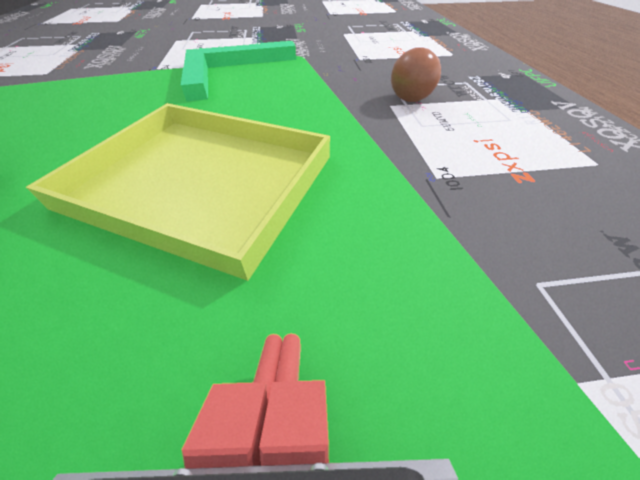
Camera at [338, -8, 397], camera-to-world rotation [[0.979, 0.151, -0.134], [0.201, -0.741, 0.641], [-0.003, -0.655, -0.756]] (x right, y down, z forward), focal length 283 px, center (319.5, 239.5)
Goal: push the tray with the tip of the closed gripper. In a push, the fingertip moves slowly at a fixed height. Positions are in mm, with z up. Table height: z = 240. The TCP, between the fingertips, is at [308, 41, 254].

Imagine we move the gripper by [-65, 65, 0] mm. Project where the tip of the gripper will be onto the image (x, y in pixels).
[219, 232]

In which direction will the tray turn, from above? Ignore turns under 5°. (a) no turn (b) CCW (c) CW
a

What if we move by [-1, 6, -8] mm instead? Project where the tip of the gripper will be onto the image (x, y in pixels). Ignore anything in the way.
[285, 339]

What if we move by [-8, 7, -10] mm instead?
[274, 336]
